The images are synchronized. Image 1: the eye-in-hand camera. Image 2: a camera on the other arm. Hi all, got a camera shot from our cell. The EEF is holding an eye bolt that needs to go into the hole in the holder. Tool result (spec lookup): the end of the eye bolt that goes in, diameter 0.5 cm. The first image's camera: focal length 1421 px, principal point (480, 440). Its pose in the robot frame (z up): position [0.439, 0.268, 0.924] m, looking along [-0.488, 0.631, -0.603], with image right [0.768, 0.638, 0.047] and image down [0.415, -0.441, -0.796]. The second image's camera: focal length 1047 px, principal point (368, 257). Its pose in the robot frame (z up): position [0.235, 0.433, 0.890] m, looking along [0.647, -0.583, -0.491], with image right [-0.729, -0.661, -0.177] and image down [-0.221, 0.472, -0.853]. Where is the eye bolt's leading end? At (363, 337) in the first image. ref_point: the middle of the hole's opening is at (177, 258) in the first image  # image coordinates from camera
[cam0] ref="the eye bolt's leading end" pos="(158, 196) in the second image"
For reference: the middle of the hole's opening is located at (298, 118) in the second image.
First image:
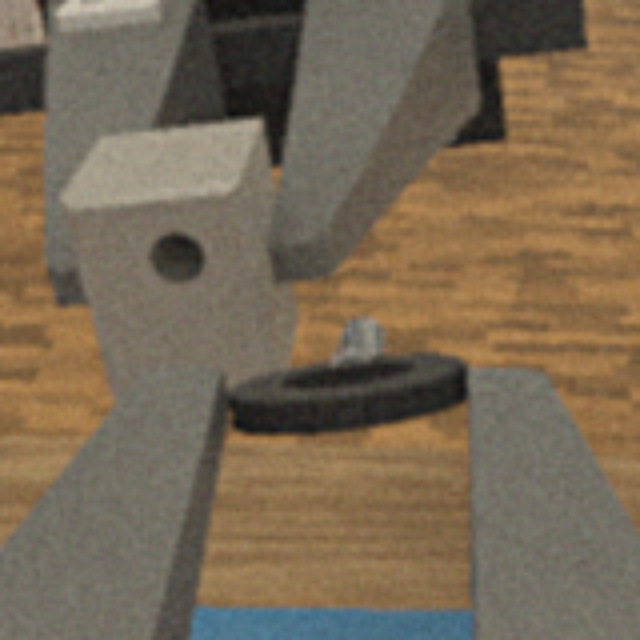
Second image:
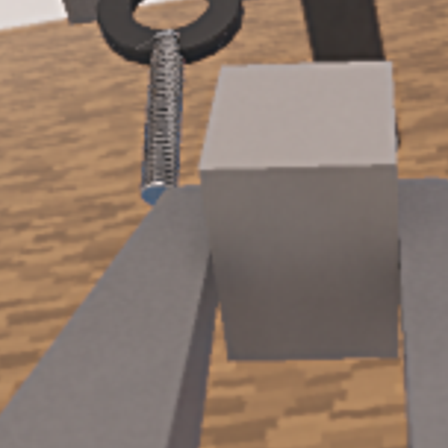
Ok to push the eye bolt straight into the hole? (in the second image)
No. Swing the eye bolt's back end 7° right and 16° away from the camera, pivoting on its tip. Move the eye bolt 15.4 mm right and 16.3 mm towards the camera. Then push it straight in.
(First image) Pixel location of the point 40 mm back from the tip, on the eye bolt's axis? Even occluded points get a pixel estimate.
(348, 399)
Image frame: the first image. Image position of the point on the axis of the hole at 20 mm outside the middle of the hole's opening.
(146, 334)
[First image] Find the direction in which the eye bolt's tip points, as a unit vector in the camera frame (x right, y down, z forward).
[-0.05, -0.20, 0.98]
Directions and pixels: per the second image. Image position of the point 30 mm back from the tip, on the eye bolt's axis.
(168, 37)
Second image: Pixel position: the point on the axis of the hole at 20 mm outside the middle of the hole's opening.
(305, 44)
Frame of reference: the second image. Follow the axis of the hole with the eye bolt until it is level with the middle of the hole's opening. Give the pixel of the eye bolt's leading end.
(157, 200)
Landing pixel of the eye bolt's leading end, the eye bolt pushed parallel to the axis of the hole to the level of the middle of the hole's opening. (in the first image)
(363, 334)
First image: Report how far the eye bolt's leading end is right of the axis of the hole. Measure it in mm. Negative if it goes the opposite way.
22.2
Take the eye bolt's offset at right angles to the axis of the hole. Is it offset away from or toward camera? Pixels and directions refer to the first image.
Away
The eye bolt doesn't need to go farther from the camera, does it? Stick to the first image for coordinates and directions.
No, it doesn't.
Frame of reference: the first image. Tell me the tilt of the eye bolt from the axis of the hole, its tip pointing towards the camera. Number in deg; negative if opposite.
-17
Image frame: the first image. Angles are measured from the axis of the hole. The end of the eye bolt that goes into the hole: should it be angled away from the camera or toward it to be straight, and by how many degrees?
Toward the camera, 17°
